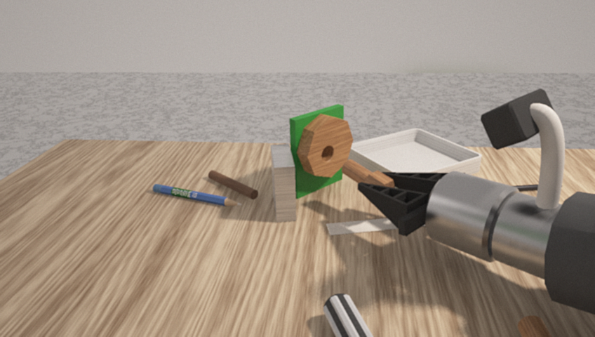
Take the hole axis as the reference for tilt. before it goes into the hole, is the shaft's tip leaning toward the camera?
yes
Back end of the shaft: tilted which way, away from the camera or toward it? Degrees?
Away from the camera, 5°
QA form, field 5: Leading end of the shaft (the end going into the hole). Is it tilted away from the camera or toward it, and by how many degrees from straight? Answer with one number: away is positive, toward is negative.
-5°
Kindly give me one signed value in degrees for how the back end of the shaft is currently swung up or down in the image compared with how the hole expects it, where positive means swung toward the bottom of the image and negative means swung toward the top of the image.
+9°
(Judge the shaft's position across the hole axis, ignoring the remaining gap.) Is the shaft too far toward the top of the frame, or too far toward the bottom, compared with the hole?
Too far toward the bottom
